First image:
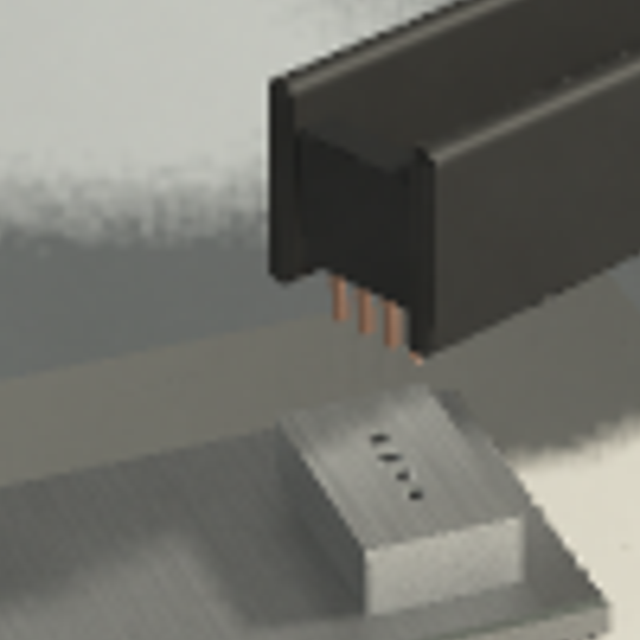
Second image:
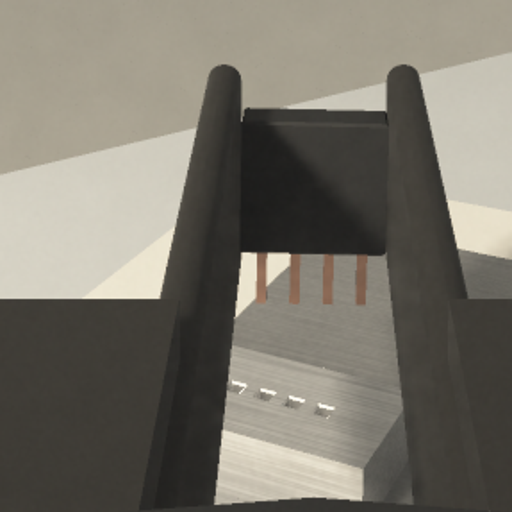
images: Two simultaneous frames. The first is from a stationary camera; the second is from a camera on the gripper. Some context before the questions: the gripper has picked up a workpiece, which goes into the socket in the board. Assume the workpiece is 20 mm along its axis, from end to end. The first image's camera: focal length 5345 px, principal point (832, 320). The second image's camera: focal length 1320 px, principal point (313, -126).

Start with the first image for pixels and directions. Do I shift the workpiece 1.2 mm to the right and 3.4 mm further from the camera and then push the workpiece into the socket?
No. That move goes the wrong way. Turn the workpiece 24° clockwise, as seen from its rear end. Move the workpiece 1.2 mm to the right and 3.4 mm nearer to the camera. Then push it straight in.
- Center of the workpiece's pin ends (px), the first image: (378, 338)
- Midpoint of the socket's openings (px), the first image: (395, 465)
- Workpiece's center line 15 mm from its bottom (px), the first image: (372, 199)
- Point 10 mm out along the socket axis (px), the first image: (392, 375)
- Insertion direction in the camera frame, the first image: [-0.02, 0.86, 0.51]
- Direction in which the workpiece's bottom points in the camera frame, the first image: [-0.01, 0.86, 0.51]
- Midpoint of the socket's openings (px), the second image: (278, 398)
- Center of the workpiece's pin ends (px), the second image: (310, 301)
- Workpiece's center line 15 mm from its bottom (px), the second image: (314, 166)
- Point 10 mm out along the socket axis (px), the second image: (279, 312)
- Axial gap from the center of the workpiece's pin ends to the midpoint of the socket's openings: 12.0 mm
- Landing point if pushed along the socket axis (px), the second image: (309, 406)
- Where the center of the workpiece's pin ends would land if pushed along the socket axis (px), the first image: (382, 446)
